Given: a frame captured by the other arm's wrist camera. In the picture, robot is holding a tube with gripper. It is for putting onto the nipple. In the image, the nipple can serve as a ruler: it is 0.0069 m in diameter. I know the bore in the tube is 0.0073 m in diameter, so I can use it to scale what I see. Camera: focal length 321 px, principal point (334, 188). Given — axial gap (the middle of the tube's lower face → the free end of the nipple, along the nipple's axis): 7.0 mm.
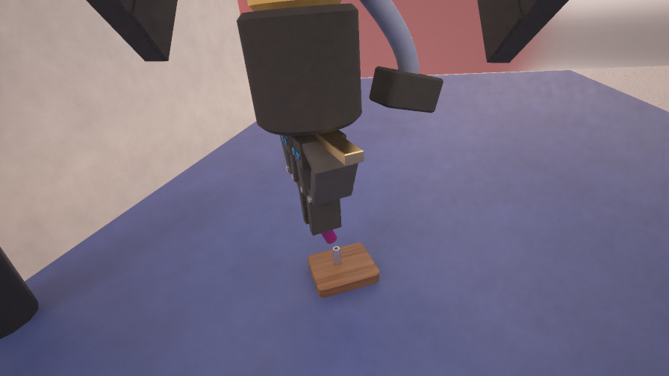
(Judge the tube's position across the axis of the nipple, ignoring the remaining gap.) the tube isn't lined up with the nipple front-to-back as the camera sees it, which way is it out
back, away from the camera
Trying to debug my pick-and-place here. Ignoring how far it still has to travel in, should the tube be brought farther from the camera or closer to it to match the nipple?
Closer
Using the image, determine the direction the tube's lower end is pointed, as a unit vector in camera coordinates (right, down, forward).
[0.39, 0.74, 0.55]
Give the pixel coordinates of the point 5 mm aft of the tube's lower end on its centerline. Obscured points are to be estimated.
(329, 235)
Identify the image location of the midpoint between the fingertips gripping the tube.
(322, 223)
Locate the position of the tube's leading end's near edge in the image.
(332, 243)
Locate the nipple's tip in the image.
(336, 248)
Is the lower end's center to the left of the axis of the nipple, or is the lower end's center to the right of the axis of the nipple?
left
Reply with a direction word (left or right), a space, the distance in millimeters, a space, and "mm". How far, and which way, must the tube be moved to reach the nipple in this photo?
right 2.9 mm
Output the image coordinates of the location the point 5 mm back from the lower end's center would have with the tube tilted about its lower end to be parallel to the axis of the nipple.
(331, 234)
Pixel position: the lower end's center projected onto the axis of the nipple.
(335, 241)
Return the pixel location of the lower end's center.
(331, 239)
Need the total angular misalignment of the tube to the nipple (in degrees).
20°
